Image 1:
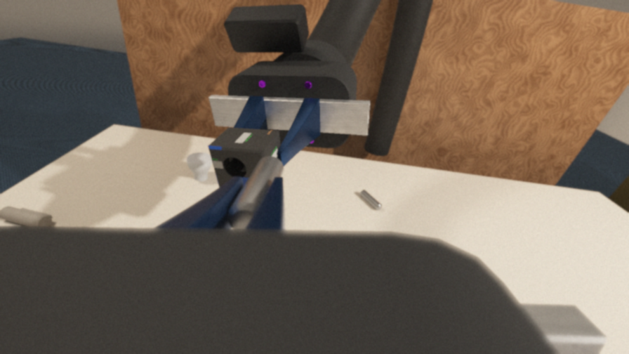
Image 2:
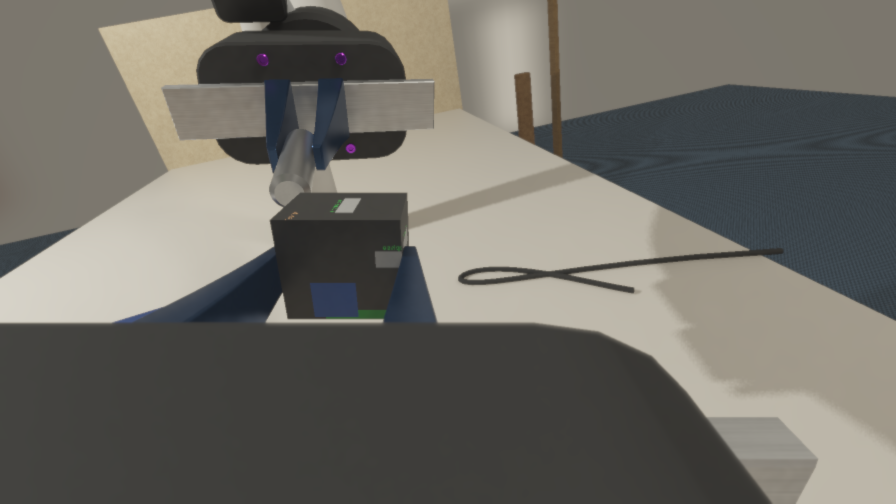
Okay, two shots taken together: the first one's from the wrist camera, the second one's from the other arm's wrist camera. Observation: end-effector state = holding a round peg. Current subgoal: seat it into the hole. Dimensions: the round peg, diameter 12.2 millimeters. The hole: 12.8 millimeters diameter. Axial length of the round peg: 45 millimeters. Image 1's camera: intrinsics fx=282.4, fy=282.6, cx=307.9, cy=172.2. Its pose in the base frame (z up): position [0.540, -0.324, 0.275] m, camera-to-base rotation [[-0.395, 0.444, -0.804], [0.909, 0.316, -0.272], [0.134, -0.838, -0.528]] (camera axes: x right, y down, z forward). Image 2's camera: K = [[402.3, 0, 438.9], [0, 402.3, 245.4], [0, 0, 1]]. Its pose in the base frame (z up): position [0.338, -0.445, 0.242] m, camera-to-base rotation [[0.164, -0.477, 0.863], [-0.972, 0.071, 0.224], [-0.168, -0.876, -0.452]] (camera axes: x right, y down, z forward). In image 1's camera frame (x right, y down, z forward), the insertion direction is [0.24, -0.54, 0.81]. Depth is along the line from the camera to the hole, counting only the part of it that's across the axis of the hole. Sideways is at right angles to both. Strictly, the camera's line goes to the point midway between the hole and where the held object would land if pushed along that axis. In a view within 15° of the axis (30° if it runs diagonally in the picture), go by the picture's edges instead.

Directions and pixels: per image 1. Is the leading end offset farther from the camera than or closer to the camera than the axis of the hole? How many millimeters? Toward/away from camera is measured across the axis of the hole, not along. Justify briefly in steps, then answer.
Image 1: leading end at (271, 167), hole at (234, 168)
Image 2: leading end at (289, 194), hole at (364, 228)
Let g be the gap along the axis, d the offset away from image 1's camera, and s the offset to the right in image 1
s ≈ 13.4 mm
In image 1 it looks -10.2 mm out along the axis: 0.68 g + 0.73 d - 0.05 s = -10.2
In image 2 it looks -24.4 mm across the axis (right is positive): 0.91 d - 0.41 s = -24.4
Solving: g = 8.3 mm, d = -20.8 mm
Answer: Closer, 20.8 mm
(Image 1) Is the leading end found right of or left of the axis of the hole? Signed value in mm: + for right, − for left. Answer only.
13.4
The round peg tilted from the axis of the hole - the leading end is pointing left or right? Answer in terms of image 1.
Left
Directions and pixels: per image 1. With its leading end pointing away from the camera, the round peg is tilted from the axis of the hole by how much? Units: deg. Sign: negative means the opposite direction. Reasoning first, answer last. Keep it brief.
Leading end at (271, 167)
30 mm back along its center line: (256, 199)
If it were straight, that would be at (242, 210)
The difference has a component of 15.1 px closer to the camera
At about 1.94 px/mm, that's 15.1 / 1.94 = 7.8 mm
Its back end leans asin(7.8 / 30) = 15° that way, so its leading end points farther from the camera
Answer: 15
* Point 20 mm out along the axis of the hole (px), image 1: (214, 191)
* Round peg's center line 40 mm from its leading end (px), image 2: (301, 147)
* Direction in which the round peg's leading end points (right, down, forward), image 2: [0.19, 0.56, -0.81]
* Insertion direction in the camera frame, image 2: [0.00, 0.40, -0.92]
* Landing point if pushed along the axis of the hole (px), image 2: (280, 202)
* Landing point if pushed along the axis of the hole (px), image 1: (276, 158)
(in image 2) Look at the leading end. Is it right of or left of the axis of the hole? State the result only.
Left
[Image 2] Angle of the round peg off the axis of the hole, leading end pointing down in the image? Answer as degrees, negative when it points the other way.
10
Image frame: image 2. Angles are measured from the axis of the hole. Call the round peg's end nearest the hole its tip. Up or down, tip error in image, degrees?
Down 10°
